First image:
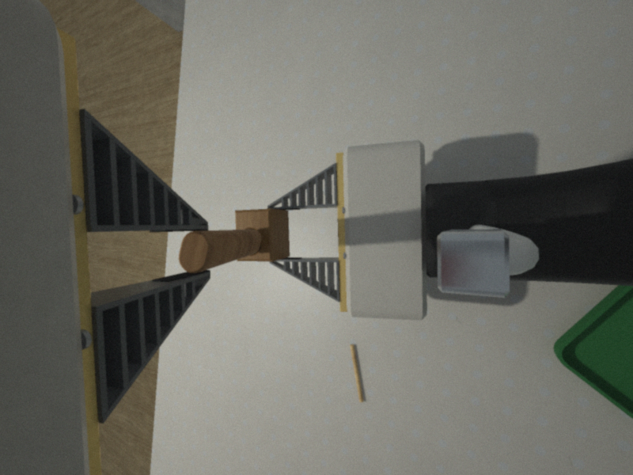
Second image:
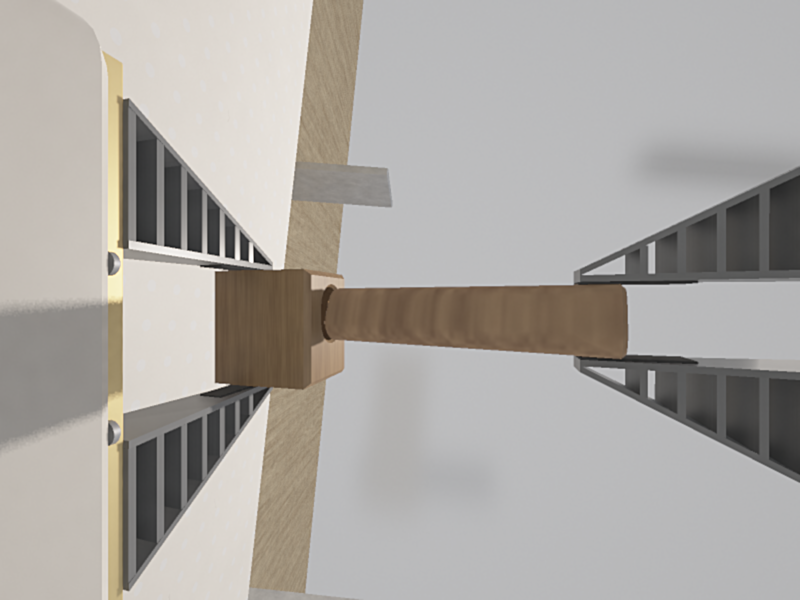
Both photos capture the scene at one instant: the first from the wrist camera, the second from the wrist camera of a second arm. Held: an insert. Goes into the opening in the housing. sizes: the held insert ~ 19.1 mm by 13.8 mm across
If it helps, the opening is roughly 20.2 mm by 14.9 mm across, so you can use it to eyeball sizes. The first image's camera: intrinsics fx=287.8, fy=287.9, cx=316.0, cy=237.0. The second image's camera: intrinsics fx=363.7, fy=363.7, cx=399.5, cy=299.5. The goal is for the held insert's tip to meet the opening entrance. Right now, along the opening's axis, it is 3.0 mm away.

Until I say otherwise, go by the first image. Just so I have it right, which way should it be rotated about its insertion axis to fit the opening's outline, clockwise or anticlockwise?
Anticlockwise
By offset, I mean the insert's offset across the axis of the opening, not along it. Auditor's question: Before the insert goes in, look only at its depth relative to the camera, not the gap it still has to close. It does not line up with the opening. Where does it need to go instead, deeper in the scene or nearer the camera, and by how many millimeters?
Deeper in the scene, 2.6 mm
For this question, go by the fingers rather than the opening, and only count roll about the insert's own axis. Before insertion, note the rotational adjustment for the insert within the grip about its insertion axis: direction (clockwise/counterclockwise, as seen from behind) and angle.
Counterclockwise, 16°
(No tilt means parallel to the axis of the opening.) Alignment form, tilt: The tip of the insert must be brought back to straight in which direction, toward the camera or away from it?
The tip must be brought back 12° toward the camera.
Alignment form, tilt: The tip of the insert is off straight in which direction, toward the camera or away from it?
The tip is off straight by 12° away from the camera.
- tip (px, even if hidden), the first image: (252, 241)
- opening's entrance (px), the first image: (250, 241)
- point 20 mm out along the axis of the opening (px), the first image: (237, 243)
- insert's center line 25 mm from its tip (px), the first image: (241, 243)
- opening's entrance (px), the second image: (331, 313)
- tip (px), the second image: (336, 313)
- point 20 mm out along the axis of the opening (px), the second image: (382, 314)
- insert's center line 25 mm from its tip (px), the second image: (396, 315)
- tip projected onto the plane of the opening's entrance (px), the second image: (328, 313)
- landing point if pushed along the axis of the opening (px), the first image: (254, 241)
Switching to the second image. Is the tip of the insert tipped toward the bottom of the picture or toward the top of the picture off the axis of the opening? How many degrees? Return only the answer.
up, 1°
